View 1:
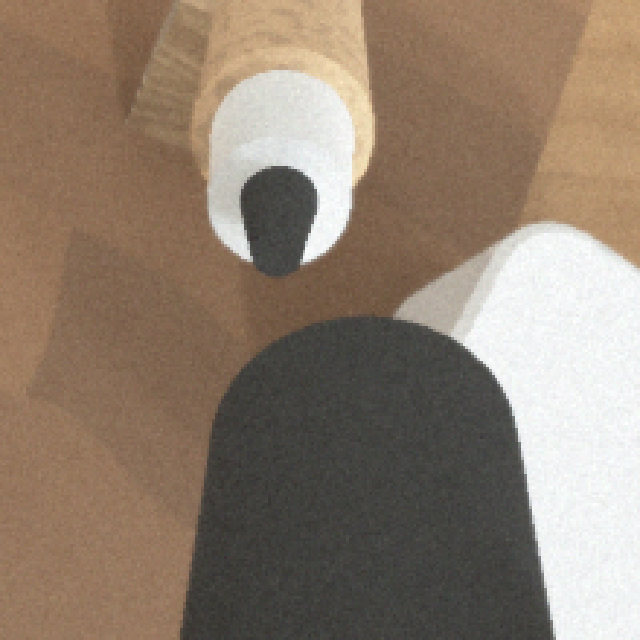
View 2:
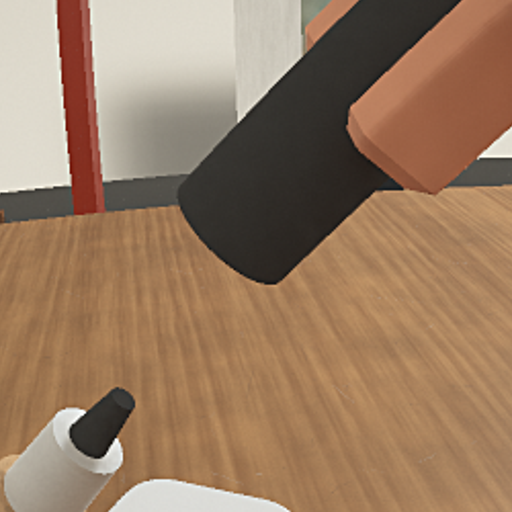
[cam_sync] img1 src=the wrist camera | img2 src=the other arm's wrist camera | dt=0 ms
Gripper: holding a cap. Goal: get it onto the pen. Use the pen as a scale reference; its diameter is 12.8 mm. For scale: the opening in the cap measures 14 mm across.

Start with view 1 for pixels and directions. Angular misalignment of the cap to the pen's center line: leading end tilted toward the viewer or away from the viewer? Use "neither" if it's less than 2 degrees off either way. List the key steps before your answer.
Leading end at [364, 447]
10 mm back along its center line: [366, 574]
If it were straight, that would be at [372, 566]
The difference has a component of 7.9 px away from the viewer
At about 17.1 px/mm, that's 7.9 / 17.1 = 0.5 mm
Its tail end leans asin(0.5 / 10) = 3° that way, so its leading end points toward the viewer
Answer: toward
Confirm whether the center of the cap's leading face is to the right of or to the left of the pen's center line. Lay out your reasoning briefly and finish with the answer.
Leading end at [364, 447], pen at [276, 254]
Gap along the axis ≈ 25.9 mm
Pushed straight on, it lands at [351, 241]
Its miss has a component of 74.8 px to the right
Scale that way ≈ 13.39 px/mm
Offset = 74.8 / 13.39 = 5.6 mm
Answer: right
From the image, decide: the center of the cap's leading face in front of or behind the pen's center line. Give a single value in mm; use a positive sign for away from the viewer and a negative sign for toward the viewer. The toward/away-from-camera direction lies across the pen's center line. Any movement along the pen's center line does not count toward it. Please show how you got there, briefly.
View 1: leading end at [364, 447], pen at [276, 254]
View 2: leading end at [229, 233], pen at [123, 398]
Let g be the gap along the axis, d the offset away from view 1's camera, and s the offset to the right in view 1
s ≈ 5.6 mm
In view 1 it looks 10.6 mm out along the axis: 0.45 g + 0.89 d - 0.05 s = 10.6
In view 2 it looks 24.1 mm out along the axis: 0.84 g + 0.26 d + 0.49 s = 24.1
Solving: g = 25.7 mm, d = -0.7 mm
Answer: -0.7
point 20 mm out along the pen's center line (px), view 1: [269, 406]
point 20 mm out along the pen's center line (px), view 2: [212, 295]
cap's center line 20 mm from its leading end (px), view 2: [341, 121]
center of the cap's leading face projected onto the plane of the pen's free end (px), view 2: [116, 368]
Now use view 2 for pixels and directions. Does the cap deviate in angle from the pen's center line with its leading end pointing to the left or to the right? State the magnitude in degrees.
left, 3 degrees
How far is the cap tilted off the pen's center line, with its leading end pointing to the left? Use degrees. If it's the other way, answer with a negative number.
+3
